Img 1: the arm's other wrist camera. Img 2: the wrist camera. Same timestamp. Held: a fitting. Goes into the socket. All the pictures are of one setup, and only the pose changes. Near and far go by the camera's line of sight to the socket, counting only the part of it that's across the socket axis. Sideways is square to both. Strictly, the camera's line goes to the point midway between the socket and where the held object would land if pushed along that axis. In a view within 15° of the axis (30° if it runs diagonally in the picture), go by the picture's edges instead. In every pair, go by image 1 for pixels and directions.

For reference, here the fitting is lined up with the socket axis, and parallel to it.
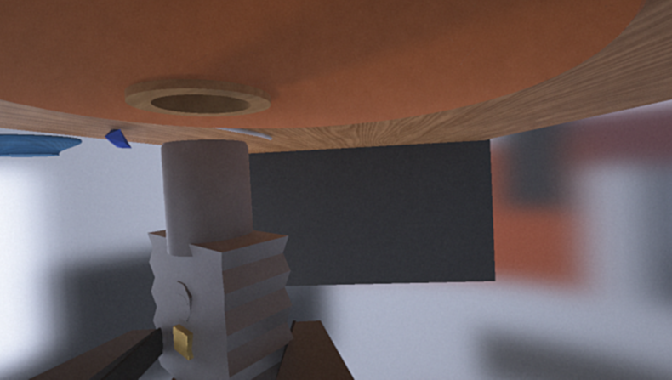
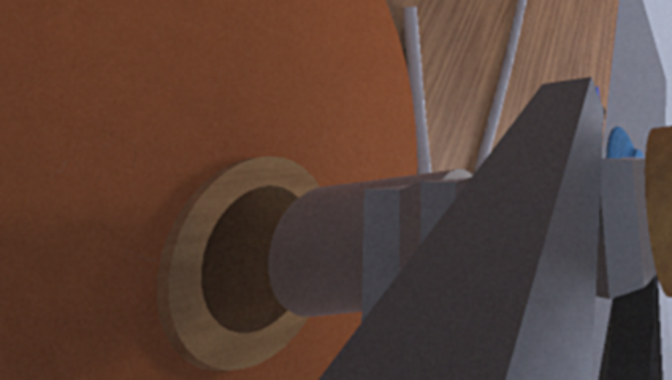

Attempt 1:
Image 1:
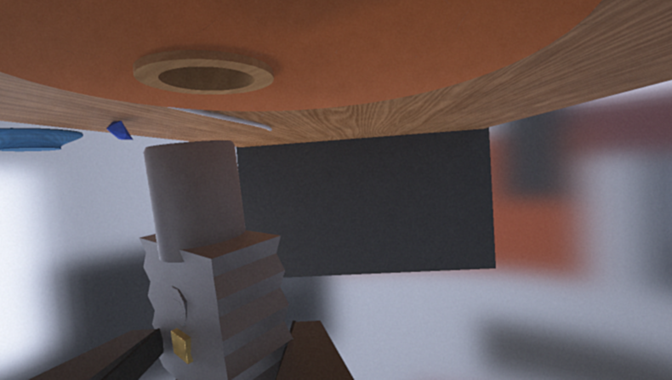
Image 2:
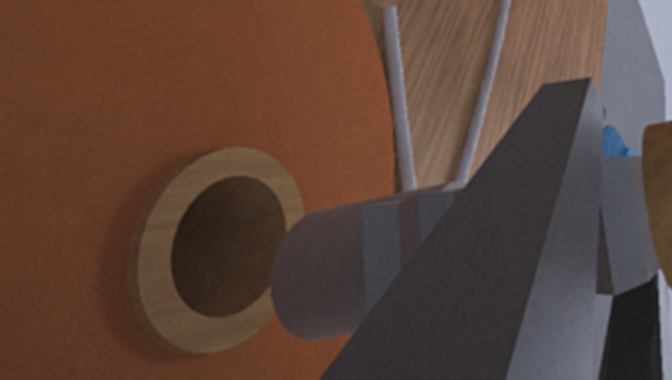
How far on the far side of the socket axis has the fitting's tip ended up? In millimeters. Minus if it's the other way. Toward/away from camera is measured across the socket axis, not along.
-4.0
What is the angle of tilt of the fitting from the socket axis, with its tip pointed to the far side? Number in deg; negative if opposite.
-1
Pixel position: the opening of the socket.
(209, 80)
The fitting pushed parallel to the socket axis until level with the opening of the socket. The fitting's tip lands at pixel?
(184, 75)
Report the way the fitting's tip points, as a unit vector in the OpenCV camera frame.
[-0.10, -0.99, -0.08]
